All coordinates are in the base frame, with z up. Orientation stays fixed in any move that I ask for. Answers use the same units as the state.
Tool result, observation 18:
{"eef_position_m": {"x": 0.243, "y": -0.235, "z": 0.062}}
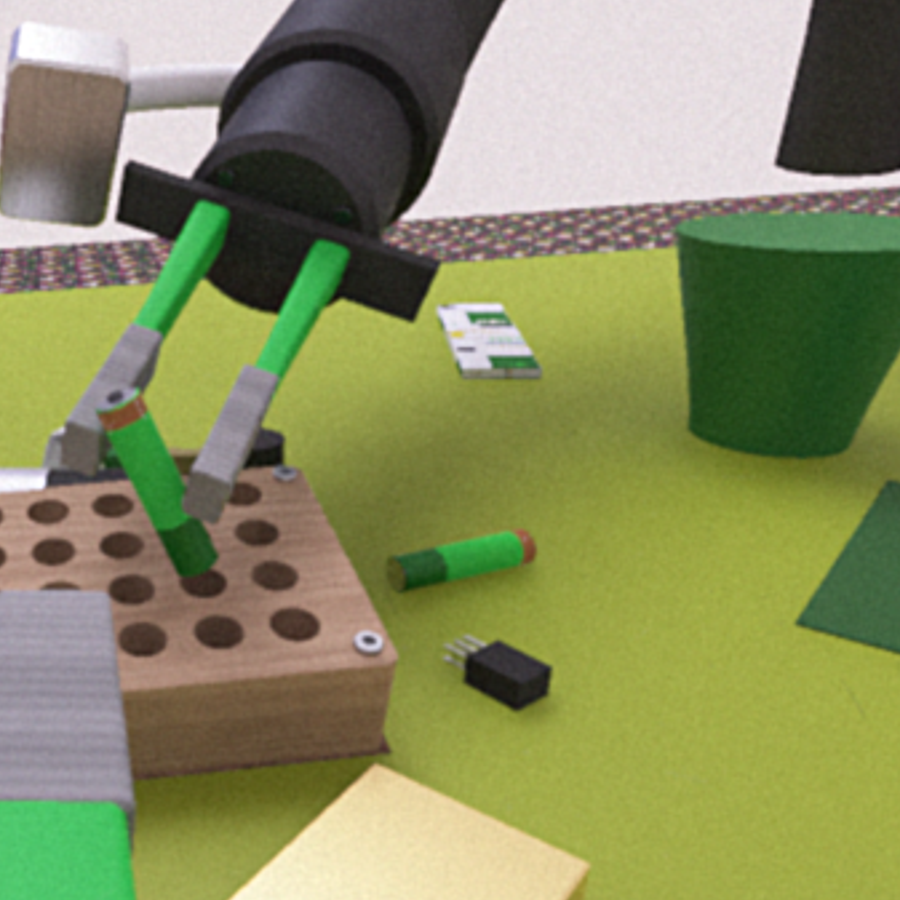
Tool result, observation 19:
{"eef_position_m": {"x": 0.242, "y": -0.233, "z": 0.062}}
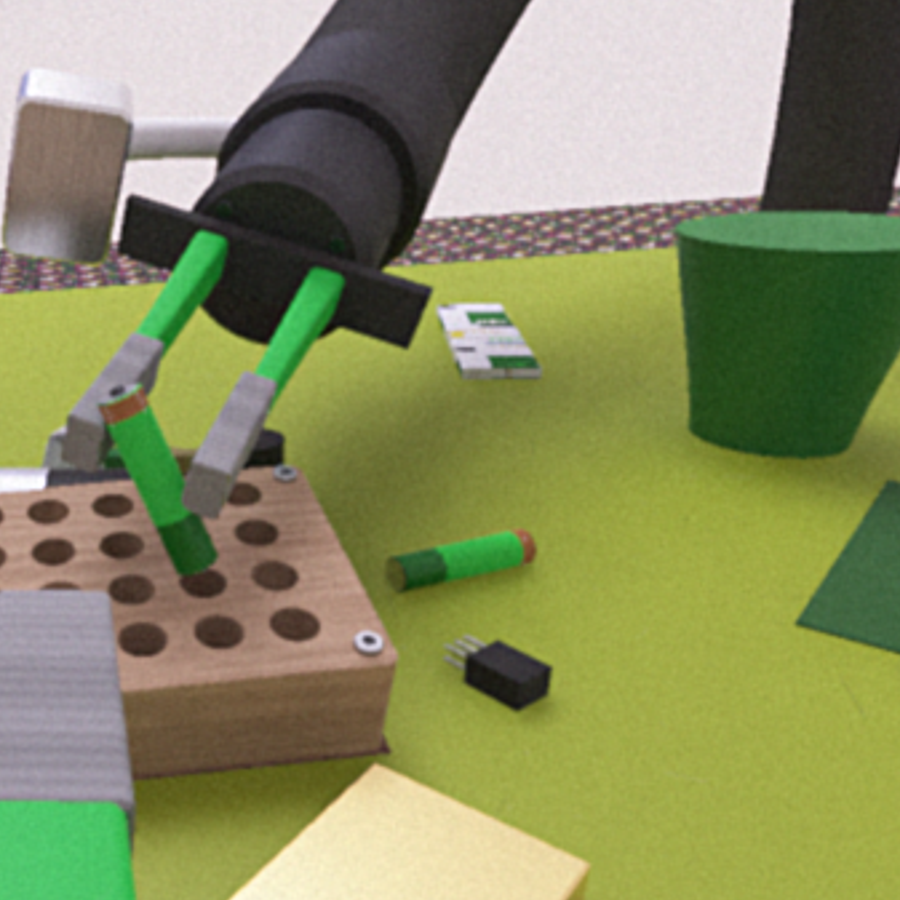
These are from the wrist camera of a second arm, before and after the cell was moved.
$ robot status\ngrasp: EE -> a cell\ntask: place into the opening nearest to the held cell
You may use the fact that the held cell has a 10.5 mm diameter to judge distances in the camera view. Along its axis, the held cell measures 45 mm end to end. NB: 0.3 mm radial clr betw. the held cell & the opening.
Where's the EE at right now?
{"x": 0.242, "y": -0.233, "z": 0.062}
